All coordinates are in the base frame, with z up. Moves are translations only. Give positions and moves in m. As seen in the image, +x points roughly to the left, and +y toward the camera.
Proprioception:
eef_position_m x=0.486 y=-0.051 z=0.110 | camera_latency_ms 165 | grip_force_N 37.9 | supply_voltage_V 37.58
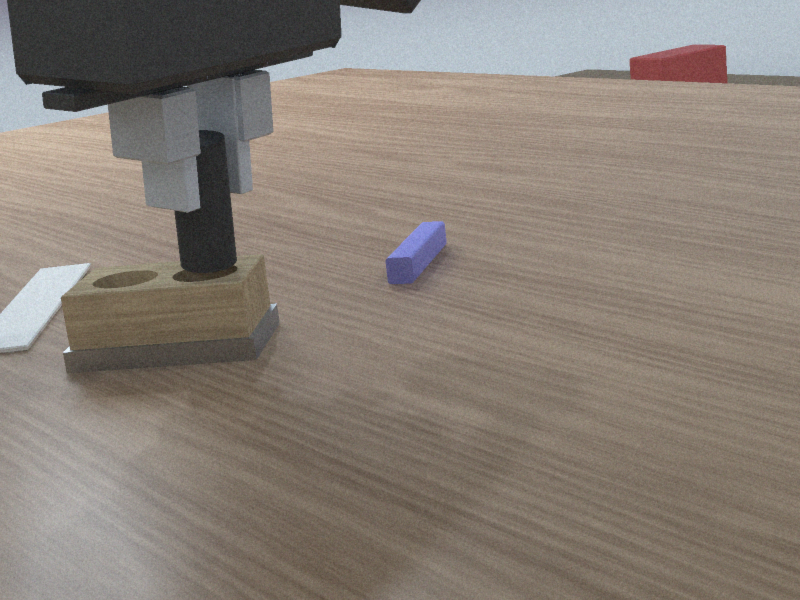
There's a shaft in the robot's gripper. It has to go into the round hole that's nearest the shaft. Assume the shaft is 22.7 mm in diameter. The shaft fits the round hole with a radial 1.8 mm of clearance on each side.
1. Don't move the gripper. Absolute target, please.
x=0.486 y=-0.051 z=0.110
